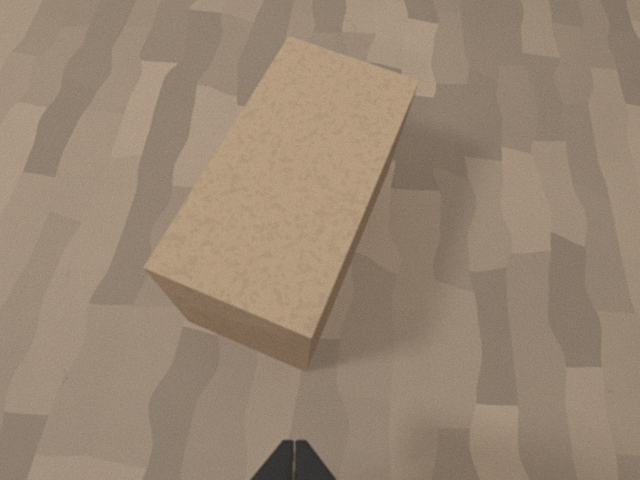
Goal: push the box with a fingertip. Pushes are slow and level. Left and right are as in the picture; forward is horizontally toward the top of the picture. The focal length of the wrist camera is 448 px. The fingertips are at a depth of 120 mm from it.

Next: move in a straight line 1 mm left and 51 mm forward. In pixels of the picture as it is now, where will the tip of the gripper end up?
(295, 282)

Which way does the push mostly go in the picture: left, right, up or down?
up

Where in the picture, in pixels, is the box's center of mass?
(297, 207)

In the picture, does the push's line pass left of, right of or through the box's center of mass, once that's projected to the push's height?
Through it

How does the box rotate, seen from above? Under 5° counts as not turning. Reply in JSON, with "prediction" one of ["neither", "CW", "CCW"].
{"prediction": "neither"}

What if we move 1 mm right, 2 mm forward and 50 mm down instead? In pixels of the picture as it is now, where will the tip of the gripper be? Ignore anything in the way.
(297, 451)

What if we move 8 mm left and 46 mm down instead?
(270, 458)

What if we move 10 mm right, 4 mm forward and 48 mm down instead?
(322, 444)

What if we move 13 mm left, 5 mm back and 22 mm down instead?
(252, 479)

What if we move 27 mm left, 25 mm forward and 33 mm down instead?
(220, 380)

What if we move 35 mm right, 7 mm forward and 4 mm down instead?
(416, 433)

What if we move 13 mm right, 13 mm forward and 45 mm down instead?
(328, 419)

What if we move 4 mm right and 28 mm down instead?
(307, 459)
